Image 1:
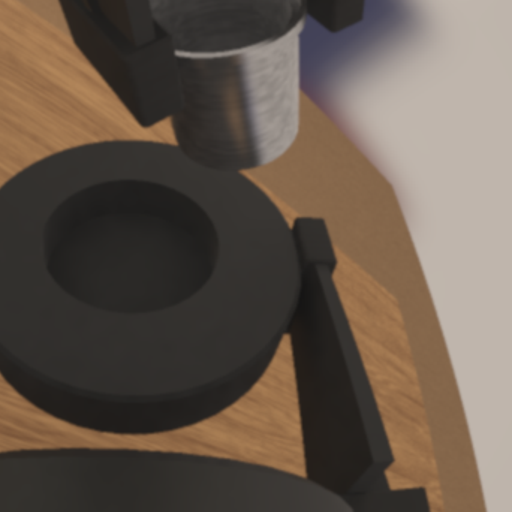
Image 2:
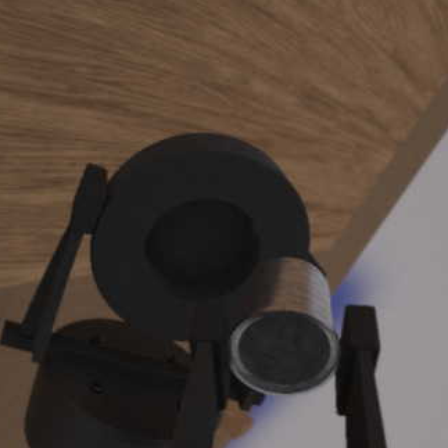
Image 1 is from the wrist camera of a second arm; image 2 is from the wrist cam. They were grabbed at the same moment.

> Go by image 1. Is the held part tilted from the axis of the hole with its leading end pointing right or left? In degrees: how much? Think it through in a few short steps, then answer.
Leading end at (235, 123)
20 mm back along its center line: (223, 40)
If it were straight, that would be at (251, 31)
The difference has a component of 28.3 px left
At about 5.85 px/mm, that's 28.3 / 5.85 = 4.8 mm
Its tail end leans asin(4.8 / 20) = 14° that way, so its leading end points right
=> 14° right
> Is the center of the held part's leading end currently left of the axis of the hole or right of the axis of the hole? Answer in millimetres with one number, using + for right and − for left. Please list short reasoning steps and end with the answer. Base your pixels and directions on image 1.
Leading end at (235, 123), hole at (130, 239)
Gap along the axis ≈ 25.5 mm
Pushed straight in, it lands at (218, 215)
Its miss has a component of 84.3 px right
Scale that way ≈ 4.6 px/mm
Offset = 84.3 / 4.6 = 18.3 mm
=> 18.3
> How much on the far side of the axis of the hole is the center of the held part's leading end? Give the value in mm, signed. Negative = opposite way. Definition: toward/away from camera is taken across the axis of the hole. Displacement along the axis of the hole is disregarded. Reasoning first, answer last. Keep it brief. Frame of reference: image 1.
Image 1: leading end at (235, 123), hole at (130, 239)
Image 2: leading end at (287, 293), hole at (202, 252)
Let g be the gap along the axis, d the offset away from image 1's camera, and s the offset to the right in image 1
s ≈ 18.3 mm
In image 1 it looks 23.3 mm out along the axis: 0.67 g + 0.74 d - 0.09 s = 23.3
In image 2 it looks 17.7 mm out along the axis: 0.51 g - 0.61 d + 0.61 s = 17.7
Solving: g = 25.5 mm, d = 10.6 mm
=> 10.6
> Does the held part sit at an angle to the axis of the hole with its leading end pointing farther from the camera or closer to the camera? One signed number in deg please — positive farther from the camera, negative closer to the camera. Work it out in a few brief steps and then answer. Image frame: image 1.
If it were straight, the held part would be seen about 55° from end-on
It's seen about 45° from end-on
Its tail end leans 55 - 45 = 10° closer to the camera, so its leading end points farther from the camera
=> 10
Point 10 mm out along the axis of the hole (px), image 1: (131, 205)
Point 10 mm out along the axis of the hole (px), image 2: (207, 268)
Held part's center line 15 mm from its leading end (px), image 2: (285, 325)
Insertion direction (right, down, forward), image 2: [-0.28, -0.63, 0.73]
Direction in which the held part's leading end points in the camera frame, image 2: [0.01, -0.64, 0.77]
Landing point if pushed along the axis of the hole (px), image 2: (266, 250)
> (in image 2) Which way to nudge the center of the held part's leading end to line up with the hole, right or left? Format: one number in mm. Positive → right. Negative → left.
-19.7
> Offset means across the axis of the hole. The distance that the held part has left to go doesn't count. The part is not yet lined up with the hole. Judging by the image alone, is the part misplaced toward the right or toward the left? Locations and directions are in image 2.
Toward the right
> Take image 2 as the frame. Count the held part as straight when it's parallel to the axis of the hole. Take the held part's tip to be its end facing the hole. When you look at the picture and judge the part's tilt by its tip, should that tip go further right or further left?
The tip should go further left.
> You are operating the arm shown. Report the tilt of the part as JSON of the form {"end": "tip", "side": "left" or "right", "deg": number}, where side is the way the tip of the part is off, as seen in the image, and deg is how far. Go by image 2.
{"end": "tip", "side": "right", "deg": 16}
